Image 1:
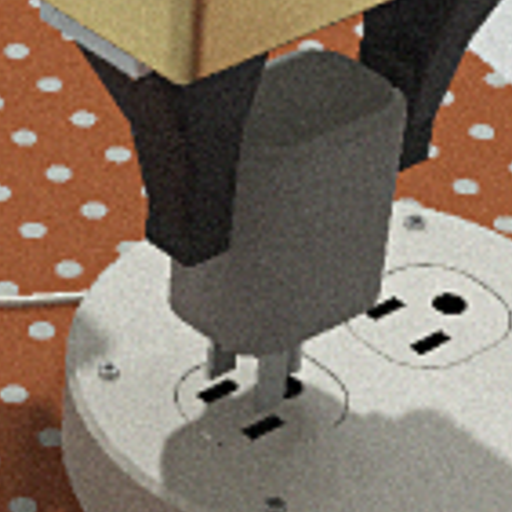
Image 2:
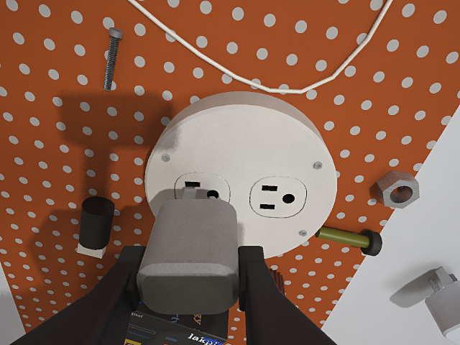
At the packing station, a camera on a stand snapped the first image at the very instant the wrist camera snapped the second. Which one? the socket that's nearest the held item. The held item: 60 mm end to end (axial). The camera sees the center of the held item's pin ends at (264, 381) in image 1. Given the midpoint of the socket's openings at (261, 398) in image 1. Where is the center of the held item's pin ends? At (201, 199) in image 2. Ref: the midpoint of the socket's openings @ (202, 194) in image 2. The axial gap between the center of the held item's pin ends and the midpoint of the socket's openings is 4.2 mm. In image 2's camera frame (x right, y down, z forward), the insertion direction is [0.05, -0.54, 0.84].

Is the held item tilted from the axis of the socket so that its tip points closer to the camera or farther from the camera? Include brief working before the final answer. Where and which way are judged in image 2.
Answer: If it were straight, the held item would be seen about 39° from end-on
It's seen about 36° from end-on
Its back end leans 39 - 36 = 3° closer to the camera, so its tip points farther from the camera
So: farther
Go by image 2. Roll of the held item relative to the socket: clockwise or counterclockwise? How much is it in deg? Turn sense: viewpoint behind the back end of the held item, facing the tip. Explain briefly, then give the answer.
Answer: Across its tip, its midline runs from (186, 199) to (216, 199)
Matched to the socket, that would run from (186, 198) to (216, 199)
So it's rolled about 2° counterclockwise
So: 2° counterclockwise
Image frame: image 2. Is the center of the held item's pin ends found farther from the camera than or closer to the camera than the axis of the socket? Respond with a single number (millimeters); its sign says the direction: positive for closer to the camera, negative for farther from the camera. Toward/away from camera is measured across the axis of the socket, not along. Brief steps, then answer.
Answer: Image 2: tip at (201, 199), socket at (202, 194)
Image 1: tip at (264, 381), socket at (261, 398)
Let g be the gap along the axis, d the offset away from image 2's camera, and s the offset to the right in image 2
s ≈ 0.0 mm
In image 2 it looks 2.7 mm out along the axis: 0.61 g + 0.79 d = 2.7
In image 1 it looks 3.2 mm out along the axis: 0.77 g - 0.52 d + 0.36 s = 3.2
Solving: g = 4.2 mm, d = 0.1 mm
So: -0.1
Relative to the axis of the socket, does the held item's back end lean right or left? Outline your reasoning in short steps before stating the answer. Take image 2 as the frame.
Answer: Tip at (201, 199)
50 mm back along its center line: (190, 273)
If it were straight, that would be at (185, 275)
The difference has a component of 4.7 px right
At about 2.52 px/mm, that's 4.7 / 2.52 = 1.9 mm
Its back end leans asin(1.9 / 50) = 2° that way, so its tip points left
So: right
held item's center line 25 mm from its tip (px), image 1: (277, 267)
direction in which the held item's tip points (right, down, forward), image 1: [-0.01, 0.76, 0.65]
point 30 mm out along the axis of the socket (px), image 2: (194, 232)
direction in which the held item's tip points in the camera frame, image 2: [0.00, -0.51, 0.86]
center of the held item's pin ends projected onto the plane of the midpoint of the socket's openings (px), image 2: (202, 194)
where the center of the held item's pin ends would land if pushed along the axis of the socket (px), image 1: (262, 398)
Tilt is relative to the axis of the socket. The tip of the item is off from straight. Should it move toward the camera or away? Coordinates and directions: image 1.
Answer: away
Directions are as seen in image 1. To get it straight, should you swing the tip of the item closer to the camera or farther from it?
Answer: farther
